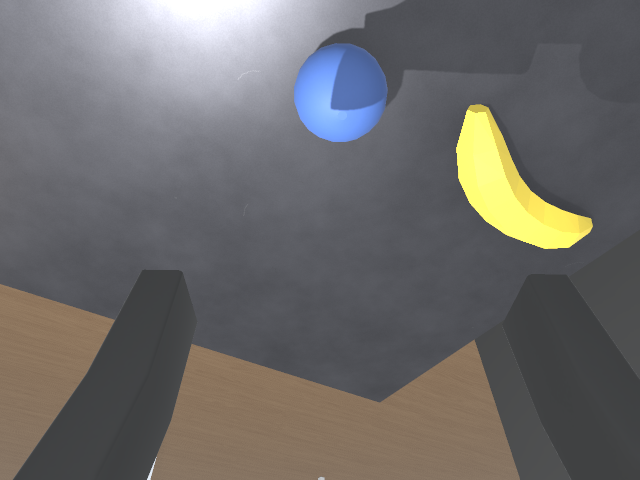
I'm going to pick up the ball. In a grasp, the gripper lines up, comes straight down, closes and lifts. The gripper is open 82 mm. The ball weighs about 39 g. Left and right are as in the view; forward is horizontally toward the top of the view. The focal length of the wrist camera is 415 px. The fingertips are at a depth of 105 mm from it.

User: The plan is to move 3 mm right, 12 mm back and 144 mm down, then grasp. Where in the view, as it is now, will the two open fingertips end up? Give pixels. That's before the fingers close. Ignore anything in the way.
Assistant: (262, 101) and (417, 104)

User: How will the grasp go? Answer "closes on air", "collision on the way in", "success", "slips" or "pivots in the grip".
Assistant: success
